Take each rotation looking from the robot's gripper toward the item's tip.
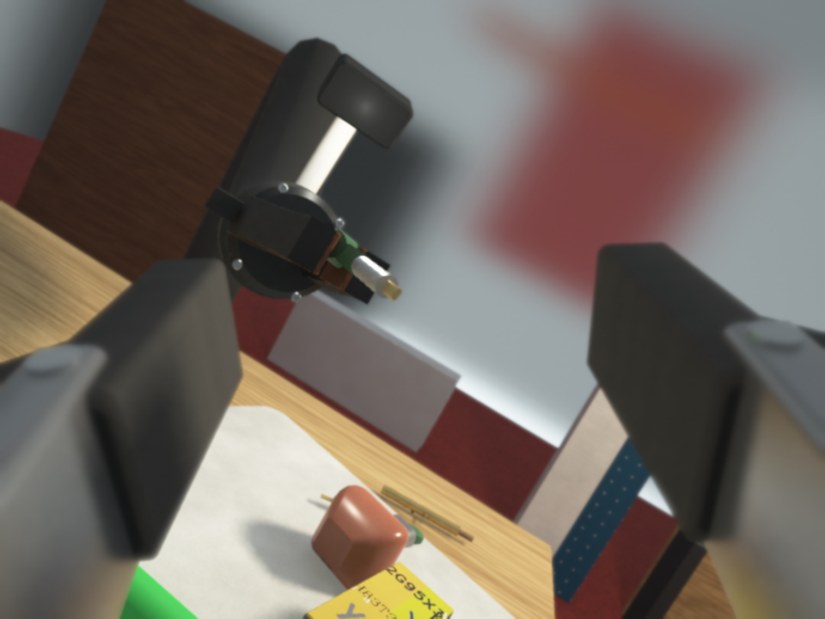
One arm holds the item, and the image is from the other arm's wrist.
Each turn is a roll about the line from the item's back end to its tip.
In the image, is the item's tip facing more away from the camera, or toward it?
Toward
